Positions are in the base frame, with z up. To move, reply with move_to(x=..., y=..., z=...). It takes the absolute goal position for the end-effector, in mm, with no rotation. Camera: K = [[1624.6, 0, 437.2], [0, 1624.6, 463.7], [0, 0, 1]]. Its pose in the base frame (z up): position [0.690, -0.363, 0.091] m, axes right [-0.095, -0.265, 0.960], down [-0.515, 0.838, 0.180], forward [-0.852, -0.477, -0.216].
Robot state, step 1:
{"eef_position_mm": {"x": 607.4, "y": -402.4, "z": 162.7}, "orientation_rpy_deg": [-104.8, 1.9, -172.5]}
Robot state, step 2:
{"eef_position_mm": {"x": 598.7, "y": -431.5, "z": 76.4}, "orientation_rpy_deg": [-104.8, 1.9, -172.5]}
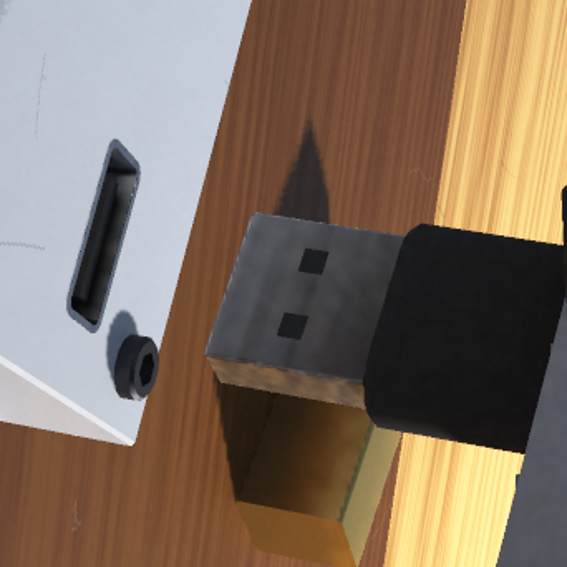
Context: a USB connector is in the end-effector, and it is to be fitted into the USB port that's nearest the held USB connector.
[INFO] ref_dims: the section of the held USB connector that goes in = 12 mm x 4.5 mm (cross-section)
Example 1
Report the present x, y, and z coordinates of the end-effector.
{"x": 598.7, "y": -431.5, "z": 76.4}
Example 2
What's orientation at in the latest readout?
[-104.8, 1.9, -172.5]
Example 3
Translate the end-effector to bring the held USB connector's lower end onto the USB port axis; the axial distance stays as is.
move_to(x=598.3, y=-435.1, z=76.4)
